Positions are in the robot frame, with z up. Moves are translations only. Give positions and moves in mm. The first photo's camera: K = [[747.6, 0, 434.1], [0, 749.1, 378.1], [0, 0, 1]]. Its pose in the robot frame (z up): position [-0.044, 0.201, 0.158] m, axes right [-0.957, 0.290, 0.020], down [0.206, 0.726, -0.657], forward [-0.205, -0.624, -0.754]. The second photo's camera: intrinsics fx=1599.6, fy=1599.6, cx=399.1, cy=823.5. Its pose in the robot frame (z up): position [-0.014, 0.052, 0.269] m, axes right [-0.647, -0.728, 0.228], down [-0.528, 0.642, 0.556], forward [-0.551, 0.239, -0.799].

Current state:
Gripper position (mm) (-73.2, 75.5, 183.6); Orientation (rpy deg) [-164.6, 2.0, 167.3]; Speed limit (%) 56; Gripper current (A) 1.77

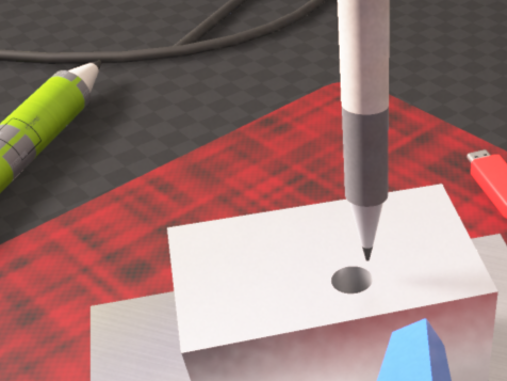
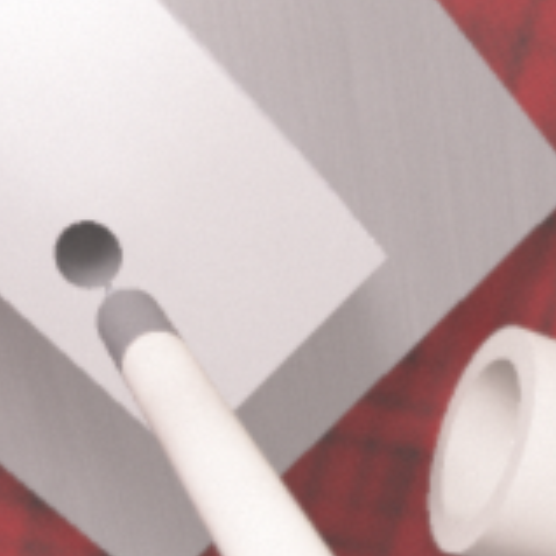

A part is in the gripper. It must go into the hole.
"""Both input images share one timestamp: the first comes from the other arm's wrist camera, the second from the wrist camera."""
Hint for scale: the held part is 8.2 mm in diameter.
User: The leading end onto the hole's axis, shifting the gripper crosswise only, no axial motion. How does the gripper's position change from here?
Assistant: (3.5, -0.5, 0.0)
